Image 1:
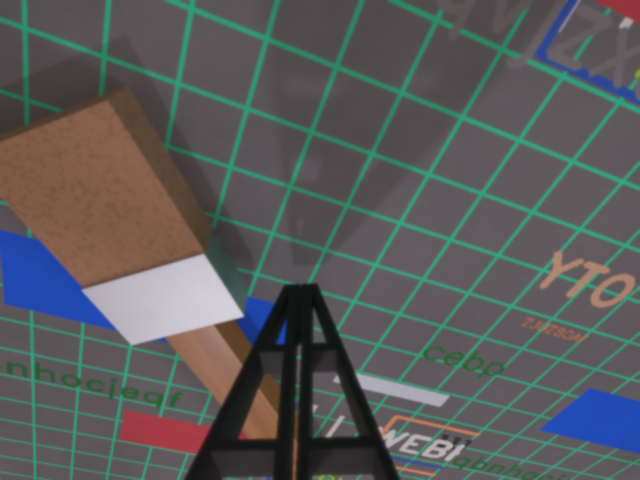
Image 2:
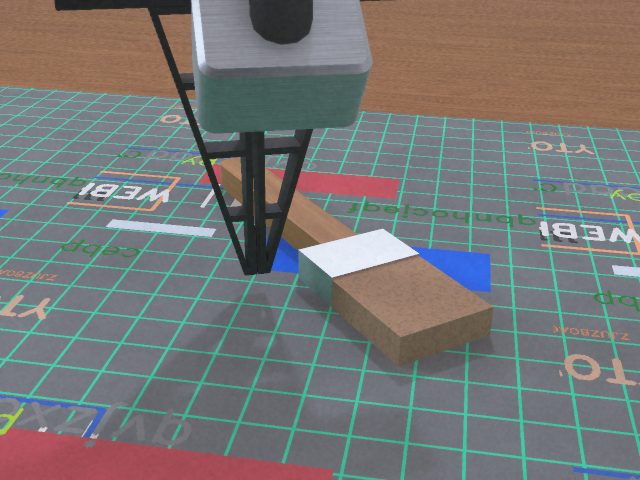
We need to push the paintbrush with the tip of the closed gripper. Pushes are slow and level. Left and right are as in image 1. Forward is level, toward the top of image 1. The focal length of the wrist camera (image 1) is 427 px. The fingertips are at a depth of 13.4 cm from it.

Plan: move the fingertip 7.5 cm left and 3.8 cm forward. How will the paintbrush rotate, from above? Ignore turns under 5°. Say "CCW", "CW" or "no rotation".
CCW
